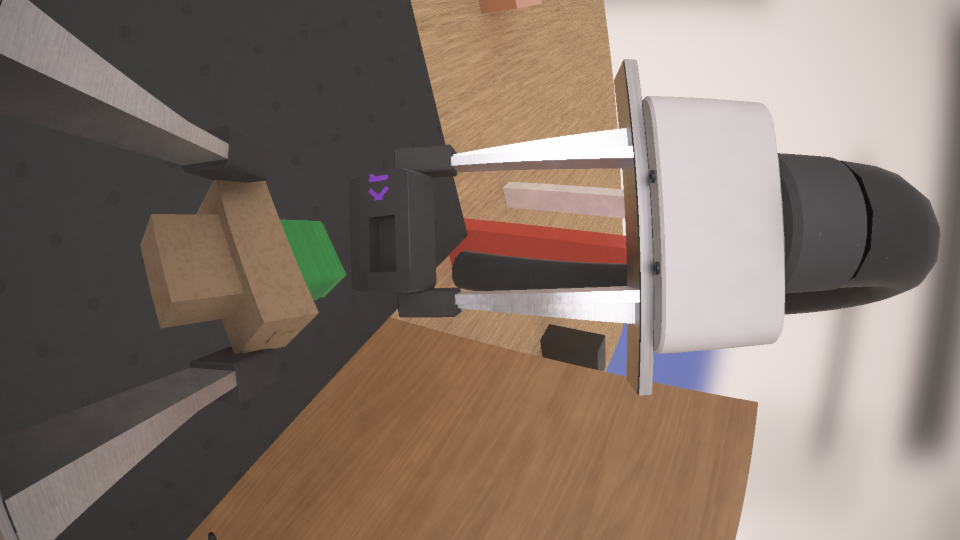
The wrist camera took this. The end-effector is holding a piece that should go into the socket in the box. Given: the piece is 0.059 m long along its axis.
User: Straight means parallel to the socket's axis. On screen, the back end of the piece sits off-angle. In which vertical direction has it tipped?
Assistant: Down
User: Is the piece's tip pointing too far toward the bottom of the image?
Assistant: No
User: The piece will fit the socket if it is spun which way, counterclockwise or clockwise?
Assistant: clockwise
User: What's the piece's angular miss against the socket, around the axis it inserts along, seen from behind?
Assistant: 32 degrees counterclockwise
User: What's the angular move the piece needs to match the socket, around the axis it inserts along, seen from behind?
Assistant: 32 degrees clockwise
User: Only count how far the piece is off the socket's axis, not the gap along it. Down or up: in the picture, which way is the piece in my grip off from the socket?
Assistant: down
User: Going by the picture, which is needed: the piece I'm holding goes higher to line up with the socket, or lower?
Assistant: higher
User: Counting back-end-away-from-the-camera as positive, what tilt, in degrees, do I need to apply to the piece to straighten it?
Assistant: -2 degrees
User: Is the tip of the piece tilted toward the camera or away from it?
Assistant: toward
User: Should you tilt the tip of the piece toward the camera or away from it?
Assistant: away
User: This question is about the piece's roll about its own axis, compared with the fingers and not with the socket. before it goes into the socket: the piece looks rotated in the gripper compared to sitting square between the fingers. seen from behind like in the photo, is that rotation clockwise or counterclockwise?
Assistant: counterclockwise
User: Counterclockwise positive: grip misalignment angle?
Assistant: +32°
